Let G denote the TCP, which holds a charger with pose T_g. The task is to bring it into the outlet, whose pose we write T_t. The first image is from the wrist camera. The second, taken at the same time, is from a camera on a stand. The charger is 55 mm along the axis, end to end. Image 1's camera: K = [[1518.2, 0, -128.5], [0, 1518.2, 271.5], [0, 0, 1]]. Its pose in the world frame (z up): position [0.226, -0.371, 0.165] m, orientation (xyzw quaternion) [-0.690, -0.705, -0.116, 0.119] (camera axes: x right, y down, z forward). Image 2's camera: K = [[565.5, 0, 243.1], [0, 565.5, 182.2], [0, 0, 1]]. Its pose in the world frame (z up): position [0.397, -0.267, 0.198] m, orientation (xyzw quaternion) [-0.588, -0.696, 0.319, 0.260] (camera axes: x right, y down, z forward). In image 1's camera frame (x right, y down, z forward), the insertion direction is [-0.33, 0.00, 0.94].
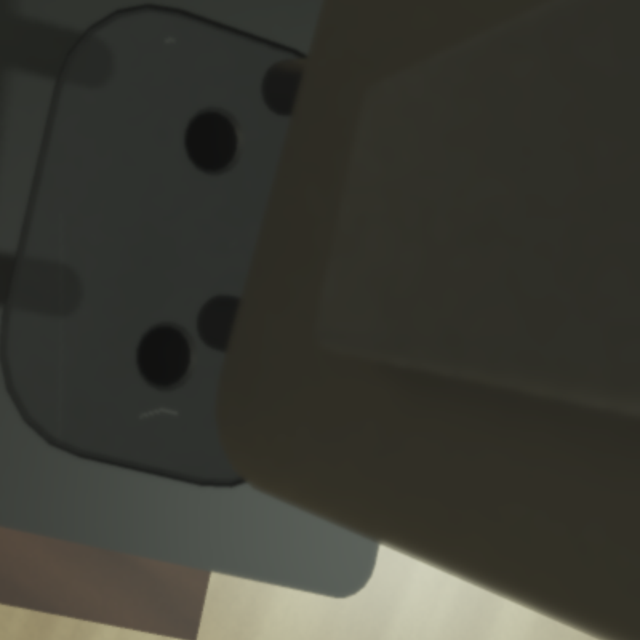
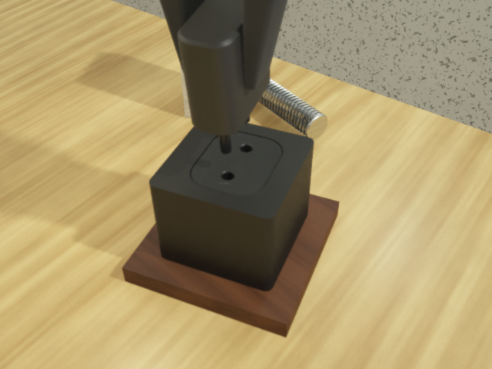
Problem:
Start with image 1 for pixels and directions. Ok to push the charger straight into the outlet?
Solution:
Not yet. Tilt the charger's back end 5 degrees up in the image and 2 degrees away from the camera, pivoting on its tip. Move the charger 3.3 mm down in the image and 0.8 mm away from the camera. Then push it straight in.
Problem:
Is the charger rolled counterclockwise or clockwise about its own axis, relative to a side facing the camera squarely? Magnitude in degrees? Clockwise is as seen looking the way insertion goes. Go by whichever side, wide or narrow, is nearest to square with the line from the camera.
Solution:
10 degrees clockwise
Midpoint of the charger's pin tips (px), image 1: [250, 204]
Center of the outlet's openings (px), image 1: [190, 248]
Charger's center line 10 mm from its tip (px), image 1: [323, 212]
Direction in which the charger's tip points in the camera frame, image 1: [-0.29, -0.10, 0.95]
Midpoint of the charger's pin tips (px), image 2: [235, 135]
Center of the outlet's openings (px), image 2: [237, 161]
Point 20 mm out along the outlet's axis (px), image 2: [236, 121]
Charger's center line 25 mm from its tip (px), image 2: [231, 84]
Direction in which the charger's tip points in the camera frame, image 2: [0.06, 0.69, 0.73]
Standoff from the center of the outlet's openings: 10.5 mm
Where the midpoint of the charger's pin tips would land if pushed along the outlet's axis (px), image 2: [236, 156]
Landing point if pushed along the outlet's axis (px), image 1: [180, 210]
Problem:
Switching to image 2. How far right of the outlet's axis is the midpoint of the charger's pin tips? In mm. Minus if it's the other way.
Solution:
-0.4
